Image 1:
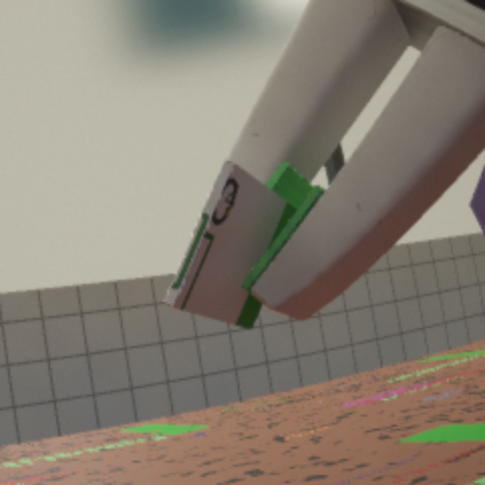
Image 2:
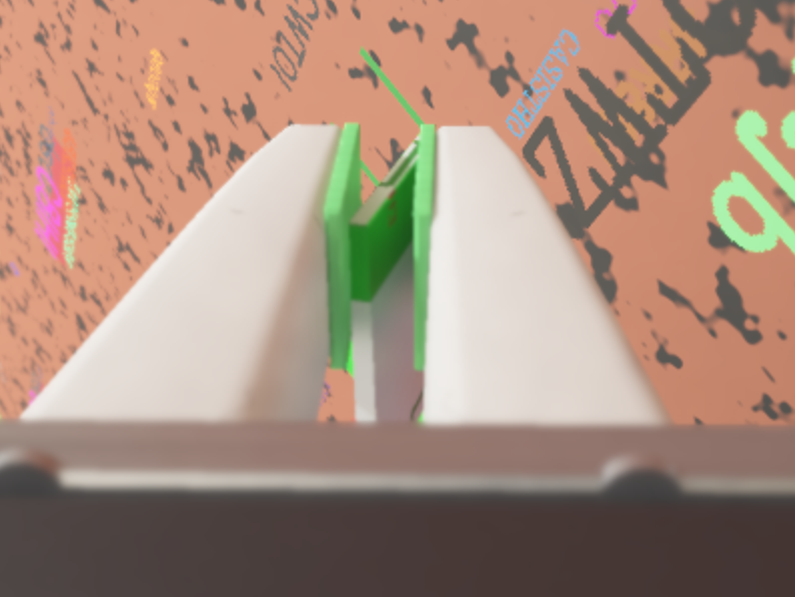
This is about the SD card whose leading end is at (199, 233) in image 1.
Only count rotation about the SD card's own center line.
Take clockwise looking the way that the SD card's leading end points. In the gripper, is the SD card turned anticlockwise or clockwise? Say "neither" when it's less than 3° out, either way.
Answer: clockwise
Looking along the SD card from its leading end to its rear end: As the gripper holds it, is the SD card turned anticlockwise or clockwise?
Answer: anticlockwise
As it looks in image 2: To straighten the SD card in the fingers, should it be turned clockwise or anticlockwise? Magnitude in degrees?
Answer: anticlockwise, 15°
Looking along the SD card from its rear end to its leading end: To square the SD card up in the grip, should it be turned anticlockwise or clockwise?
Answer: anticlockwise
